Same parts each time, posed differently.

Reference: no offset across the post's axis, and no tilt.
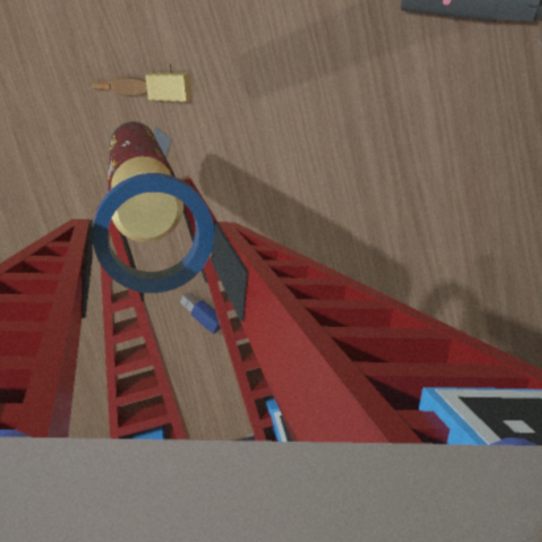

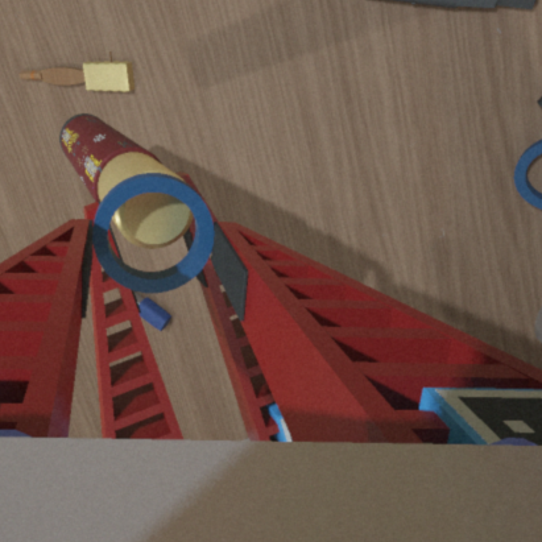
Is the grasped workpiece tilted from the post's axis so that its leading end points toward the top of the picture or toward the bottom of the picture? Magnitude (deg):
down, 1°
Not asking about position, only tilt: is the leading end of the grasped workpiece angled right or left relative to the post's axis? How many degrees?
right, 11°
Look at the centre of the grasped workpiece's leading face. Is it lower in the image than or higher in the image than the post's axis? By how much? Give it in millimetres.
lower, 3.8 mm
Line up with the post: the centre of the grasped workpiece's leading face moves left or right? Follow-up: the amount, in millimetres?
right, 2.2 mm
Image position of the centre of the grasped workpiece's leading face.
(151, 230)
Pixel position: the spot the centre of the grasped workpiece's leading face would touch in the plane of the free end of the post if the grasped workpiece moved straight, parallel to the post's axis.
(148, 226)

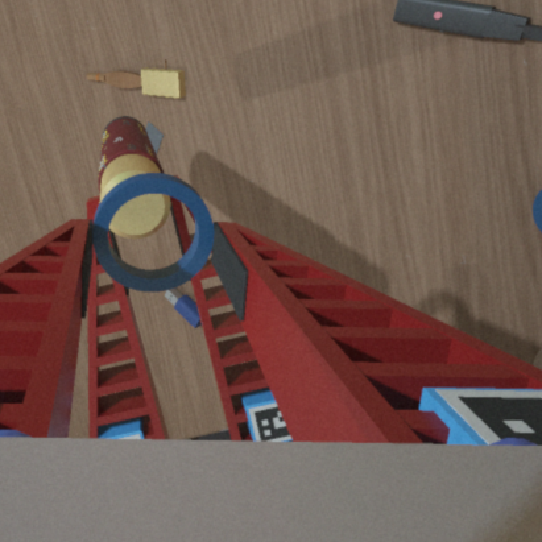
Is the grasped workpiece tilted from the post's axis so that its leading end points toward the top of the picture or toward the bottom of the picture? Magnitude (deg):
up, 3°
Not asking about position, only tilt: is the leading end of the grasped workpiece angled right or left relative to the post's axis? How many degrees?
left, 1°
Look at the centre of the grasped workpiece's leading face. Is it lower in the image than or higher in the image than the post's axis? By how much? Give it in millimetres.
higher, 1.2 mm
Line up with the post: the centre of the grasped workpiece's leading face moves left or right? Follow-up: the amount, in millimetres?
left, 3.1 mm
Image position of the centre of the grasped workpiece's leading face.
(151, 229)
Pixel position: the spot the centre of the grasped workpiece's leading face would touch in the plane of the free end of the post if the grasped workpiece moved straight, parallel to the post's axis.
(145, 203)

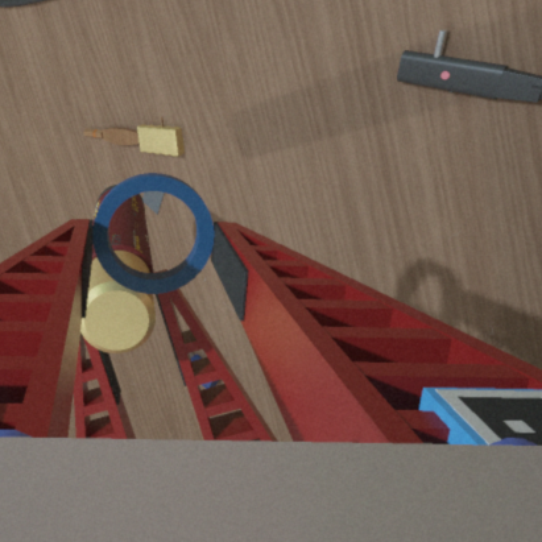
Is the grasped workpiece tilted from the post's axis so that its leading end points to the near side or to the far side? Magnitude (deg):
far side, 2°
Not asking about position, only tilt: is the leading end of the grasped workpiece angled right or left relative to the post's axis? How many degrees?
right, 2°
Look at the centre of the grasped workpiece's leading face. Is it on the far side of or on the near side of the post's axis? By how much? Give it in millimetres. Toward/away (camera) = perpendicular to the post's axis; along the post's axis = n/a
near side, 25.5 mm
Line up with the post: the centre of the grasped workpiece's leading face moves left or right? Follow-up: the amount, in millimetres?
left, 10.6 mm
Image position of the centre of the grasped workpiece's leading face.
(152, 231)
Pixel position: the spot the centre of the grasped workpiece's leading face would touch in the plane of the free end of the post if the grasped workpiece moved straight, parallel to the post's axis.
(152, 228)

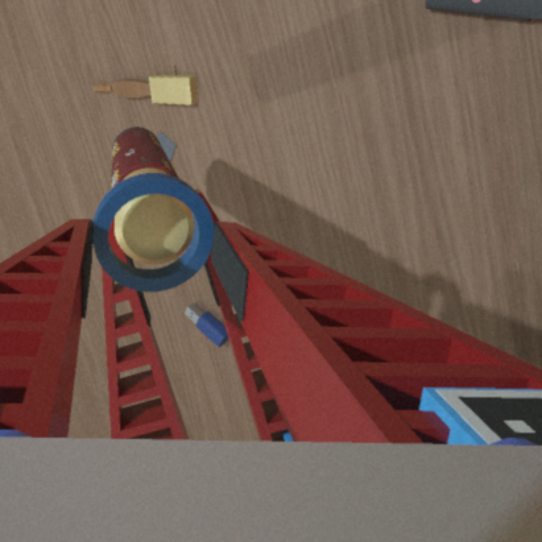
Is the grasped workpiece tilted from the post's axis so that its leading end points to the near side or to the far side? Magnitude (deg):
near side, 6°
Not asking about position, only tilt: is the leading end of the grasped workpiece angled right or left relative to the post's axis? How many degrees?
left, 3°
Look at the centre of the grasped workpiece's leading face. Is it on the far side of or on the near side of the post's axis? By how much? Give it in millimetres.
near side, 1.5 mm
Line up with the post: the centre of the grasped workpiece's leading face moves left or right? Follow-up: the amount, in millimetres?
right, 1.1 mm
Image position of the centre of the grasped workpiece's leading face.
(150, 229)
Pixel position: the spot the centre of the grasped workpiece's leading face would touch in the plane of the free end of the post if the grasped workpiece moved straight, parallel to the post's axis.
(149, 224)

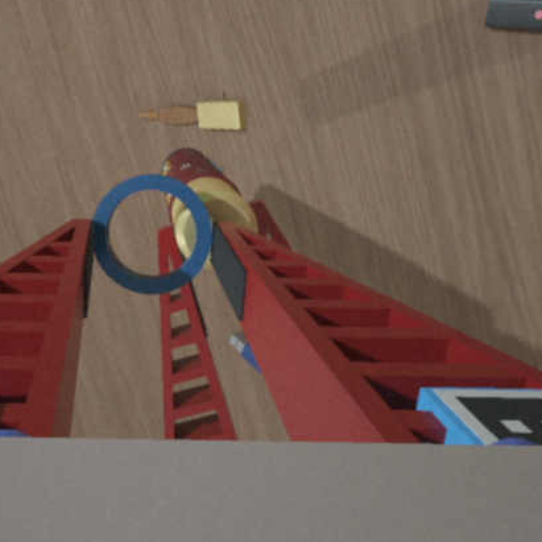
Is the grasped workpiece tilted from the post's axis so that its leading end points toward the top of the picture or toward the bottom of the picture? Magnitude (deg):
down, 5°
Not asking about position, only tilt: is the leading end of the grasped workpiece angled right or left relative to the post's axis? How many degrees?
right, 5°
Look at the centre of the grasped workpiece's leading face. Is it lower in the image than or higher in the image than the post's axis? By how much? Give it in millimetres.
higher, 0.8 mm
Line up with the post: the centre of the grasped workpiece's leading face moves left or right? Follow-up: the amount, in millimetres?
right, 17.2 mm
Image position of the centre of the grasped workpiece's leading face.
(152, 232)
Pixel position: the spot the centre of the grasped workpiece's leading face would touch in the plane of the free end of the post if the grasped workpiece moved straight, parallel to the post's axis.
(152, 228)
